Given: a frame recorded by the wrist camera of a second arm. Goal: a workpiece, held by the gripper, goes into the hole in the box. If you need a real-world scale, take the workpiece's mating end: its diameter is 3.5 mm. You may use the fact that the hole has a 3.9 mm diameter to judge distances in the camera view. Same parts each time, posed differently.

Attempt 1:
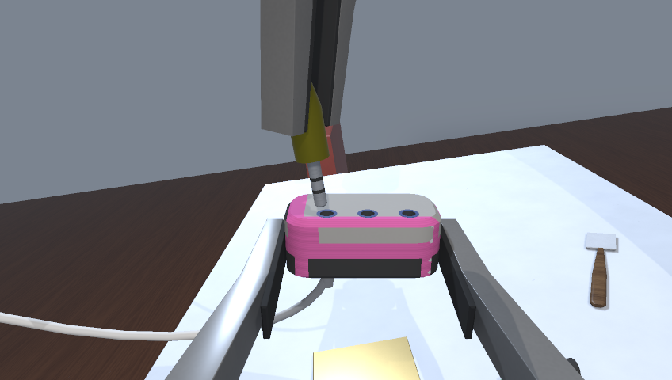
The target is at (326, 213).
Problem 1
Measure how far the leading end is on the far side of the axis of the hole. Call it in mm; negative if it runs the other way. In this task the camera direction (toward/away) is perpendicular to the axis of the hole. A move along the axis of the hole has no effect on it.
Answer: -1
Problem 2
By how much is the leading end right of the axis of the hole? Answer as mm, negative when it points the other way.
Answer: -1
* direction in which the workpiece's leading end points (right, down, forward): [0.15, 0.93, 0.34]

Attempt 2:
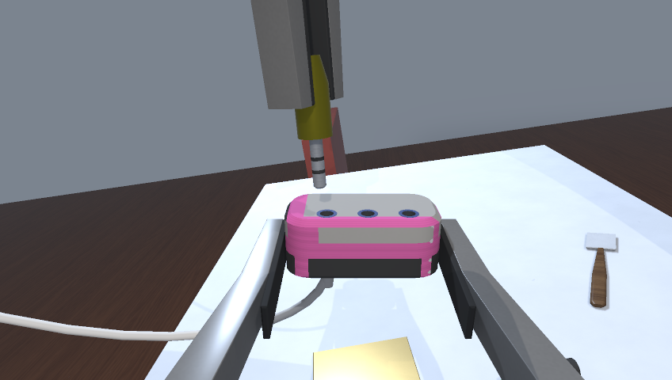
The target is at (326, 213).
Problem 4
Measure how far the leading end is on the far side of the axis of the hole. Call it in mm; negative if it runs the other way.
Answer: -3
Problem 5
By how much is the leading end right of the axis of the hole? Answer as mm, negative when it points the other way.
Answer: -2
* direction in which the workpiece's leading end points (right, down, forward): [0.08, 0.96, 0.29]

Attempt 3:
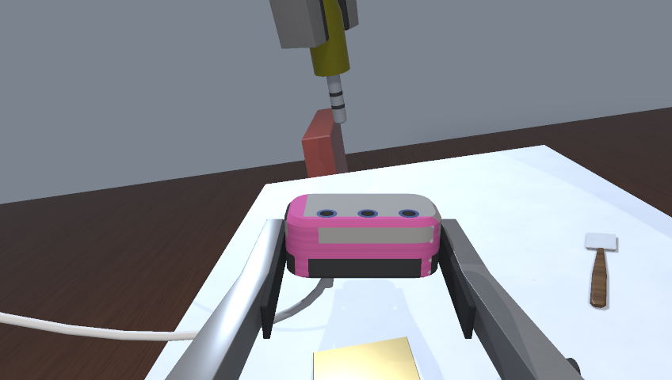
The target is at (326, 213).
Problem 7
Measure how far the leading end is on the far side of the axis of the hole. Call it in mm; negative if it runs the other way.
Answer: +3
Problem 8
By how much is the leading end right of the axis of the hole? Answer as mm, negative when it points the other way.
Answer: +4
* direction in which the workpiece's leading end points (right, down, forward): [0.15, 0.86, 0.48]

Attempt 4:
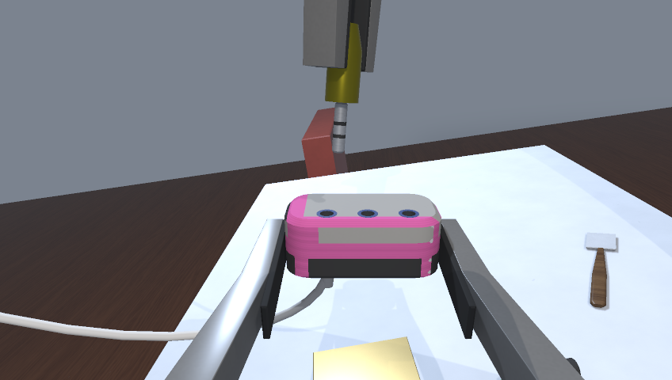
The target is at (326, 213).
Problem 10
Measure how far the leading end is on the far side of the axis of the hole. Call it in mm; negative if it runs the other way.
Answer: +5
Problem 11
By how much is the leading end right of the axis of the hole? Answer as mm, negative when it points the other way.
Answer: +3
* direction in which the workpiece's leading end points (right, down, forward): [-0.07, 0.97, 0.21]

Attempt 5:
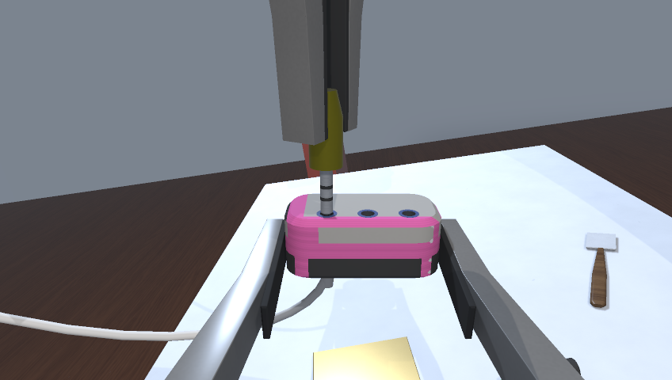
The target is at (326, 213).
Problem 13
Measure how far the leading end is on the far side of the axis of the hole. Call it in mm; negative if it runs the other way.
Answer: 0
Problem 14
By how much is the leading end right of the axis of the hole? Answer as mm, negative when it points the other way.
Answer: 0
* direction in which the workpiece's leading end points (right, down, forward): [0.00, 0.94, 0.34]

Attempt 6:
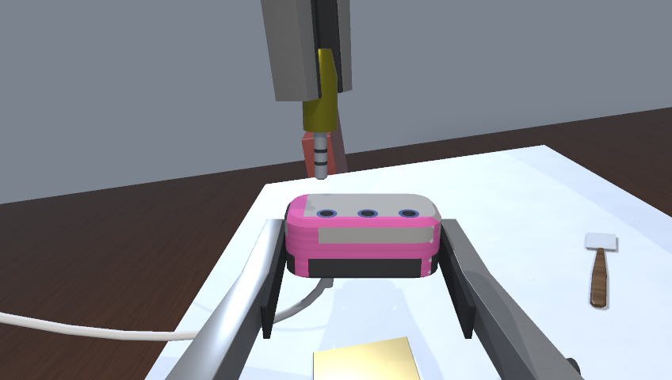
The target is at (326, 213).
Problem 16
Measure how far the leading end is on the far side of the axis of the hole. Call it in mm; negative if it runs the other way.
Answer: +1
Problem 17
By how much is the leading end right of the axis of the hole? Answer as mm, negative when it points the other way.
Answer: -1
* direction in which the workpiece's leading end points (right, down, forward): [0.00, 0.94, 0.33]

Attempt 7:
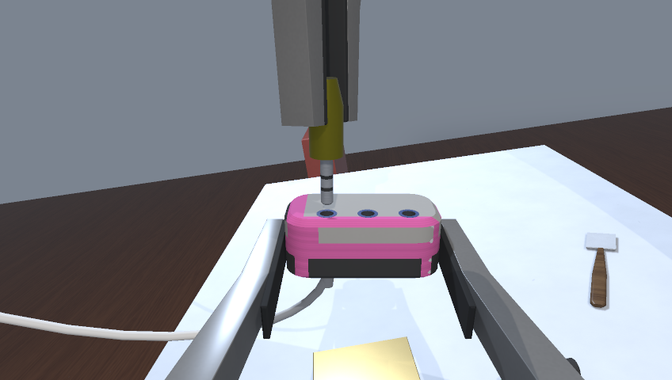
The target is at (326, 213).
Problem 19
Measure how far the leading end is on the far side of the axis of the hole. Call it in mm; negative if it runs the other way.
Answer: 0
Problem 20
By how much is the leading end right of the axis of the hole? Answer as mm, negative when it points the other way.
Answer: 0
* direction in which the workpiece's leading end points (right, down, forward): [0.00, 0.94, 0.34]

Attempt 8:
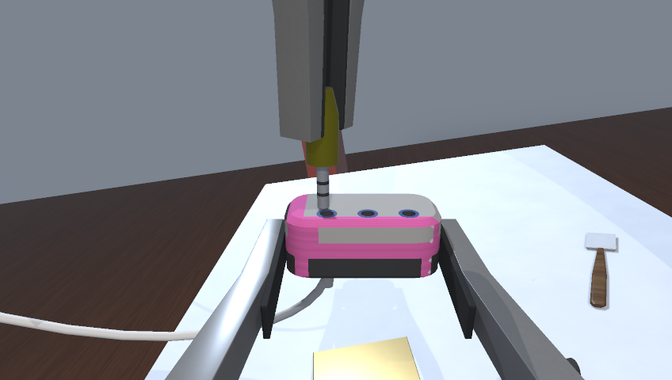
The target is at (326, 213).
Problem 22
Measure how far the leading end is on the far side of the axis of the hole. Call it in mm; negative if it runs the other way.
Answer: +4
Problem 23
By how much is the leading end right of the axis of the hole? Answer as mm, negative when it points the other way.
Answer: -1
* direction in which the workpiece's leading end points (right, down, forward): [0.00, 0.94, 0.35]
